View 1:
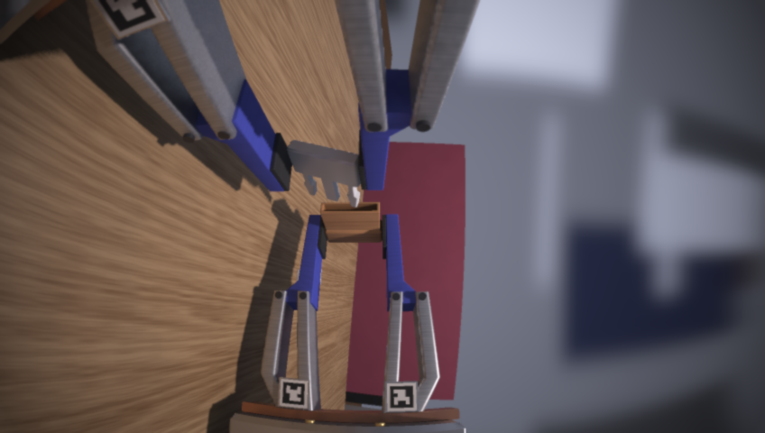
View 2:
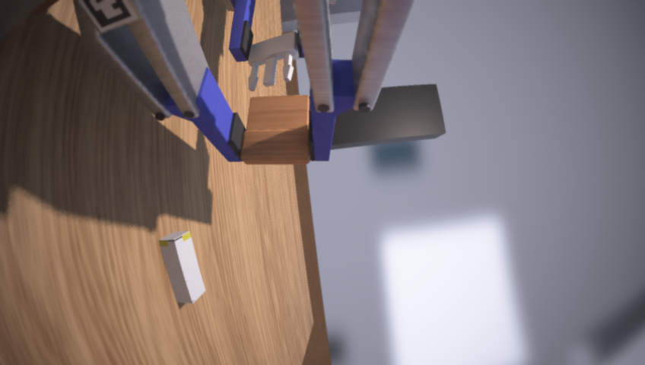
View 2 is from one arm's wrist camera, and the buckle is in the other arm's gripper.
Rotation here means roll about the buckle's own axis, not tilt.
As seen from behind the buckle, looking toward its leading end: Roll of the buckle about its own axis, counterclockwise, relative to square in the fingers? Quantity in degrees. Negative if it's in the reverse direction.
-18

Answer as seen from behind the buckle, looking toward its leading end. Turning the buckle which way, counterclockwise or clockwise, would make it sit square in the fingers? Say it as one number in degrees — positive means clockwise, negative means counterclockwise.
-18

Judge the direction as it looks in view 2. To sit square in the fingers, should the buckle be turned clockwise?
yes

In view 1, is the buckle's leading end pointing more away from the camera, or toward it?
away
